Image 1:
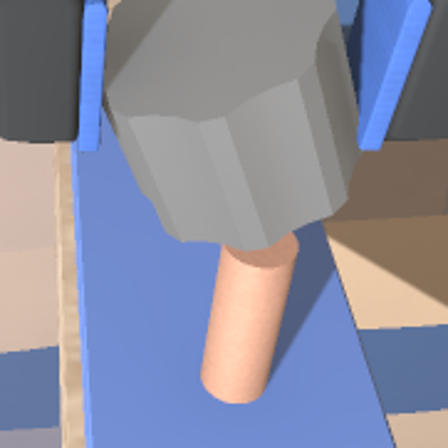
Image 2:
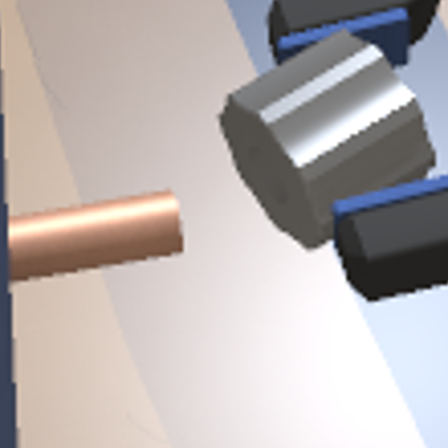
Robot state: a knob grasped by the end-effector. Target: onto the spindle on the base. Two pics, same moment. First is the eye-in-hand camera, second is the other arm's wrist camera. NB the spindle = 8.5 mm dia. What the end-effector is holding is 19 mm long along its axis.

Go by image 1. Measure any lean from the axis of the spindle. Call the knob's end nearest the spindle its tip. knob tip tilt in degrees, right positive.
19
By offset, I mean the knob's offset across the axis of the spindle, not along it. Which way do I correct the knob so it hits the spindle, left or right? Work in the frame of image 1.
right
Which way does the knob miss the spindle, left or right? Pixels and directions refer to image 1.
left
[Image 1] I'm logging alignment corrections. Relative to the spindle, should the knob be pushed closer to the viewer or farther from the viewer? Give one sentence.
It should be pushed farther from the viewer.
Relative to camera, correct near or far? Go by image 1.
Far
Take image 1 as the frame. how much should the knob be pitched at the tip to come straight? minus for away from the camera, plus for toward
+12°
